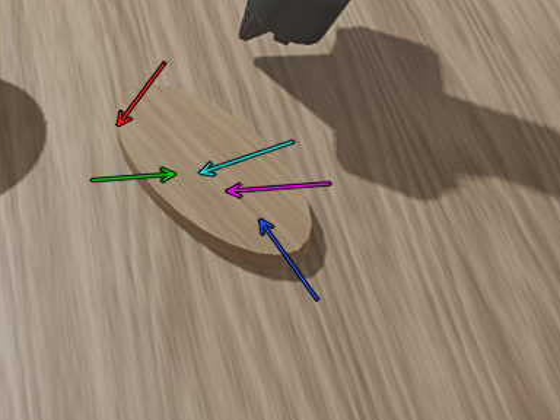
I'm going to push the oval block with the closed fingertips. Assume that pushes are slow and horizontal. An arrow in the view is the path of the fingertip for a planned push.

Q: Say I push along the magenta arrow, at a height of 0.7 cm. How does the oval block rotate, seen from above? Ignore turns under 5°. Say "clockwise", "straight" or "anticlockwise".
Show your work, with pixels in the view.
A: The push goes from (329, 183) to (228, 191).
In the view, it goes mostly left.
The center of mass is at (209, 170).
The push's line passes below the center of mass.
Pushing left, below the center of mass, turns it clockwise.
Answer: clockwise
